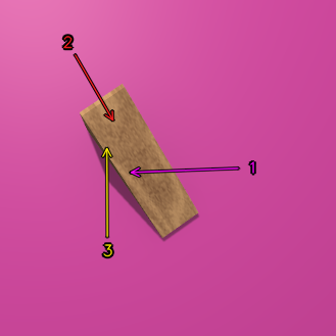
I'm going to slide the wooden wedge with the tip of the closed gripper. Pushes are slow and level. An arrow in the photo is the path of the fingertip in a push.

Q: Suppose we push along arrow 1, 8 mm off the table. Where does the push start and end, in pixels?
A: From (238, 168) to (131, 172)

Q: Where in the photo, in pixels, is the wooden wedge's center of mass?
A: (131, 151)

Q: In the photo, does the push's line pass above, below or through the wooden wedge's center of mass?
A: Below it

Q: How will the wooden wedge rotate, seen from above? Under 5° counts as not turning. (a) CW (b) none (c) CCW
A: a
